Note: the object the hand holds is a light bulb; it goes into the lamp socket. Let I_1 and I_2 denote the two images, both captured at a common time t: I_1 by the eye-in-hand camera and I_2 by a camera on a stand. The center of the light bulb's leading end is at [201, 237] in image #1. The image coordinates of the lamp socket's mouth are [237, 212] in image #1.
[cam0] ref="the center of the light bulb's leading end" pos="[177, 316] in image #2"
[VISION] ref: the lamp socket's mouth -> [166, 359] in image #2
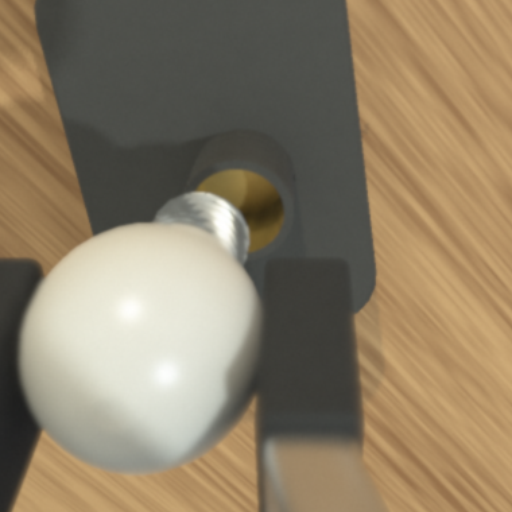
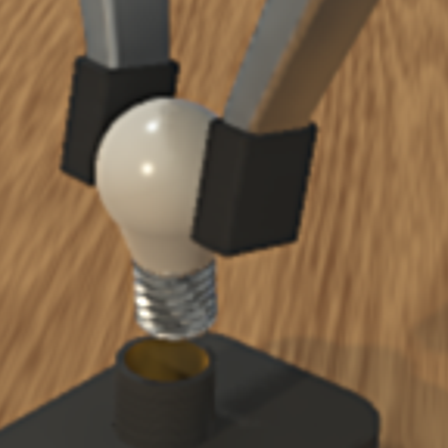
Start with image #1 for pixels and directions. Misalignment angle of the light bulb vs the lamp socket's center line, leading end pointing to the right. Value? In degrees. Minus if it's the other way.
4
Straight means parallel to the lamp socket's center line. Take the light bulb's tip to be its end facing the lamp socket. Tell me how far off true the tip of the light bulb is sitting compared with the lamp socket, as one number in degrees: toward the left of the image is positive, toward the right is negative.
-4°
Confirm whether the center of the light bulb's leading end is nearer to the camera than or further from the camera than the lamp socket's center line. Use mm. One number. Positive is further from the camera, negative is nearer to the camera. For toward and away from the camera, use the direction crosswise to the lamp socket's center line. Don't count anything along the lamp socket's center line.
-0.6
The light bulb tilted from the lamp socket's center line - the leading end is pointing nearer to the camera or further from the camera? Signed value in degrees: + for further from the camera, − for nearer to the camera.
7
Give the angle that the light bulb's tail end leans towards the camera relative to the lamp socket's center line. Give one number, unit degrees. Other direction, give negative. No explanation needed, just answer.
7
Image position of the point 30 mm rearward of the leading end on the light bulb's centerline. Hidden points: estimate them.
[131, 375]
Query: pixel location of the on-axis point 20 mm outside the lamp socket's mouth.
[221, 298]
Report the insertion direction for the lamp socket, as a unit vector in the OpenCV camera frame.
[0.00, -0.36, 0.93]
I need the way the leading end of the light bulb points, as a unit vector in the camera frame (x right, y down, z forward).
[0.05, -0.23, 0.97]
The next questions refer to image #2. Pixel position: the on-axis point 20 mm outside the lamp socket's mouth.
[171, 240]
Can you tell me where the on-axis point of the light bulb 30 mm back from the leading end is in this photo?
[169, 141]
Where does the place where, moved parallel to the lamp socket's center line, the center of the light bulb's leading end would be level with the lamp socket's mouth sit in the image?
[174, 371]
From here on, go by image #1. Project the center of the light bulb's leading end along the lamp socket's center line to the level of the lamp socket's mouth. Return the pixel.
[210, 202]
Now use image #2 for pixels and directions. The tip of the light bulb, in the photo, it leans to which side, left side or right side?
right
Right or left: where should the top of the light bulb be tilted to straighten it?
right
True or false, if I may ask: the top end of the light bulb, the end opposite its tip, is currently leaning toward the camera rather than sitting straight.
True
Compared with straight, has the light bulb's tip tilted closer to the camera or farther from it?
Farther from the camera.
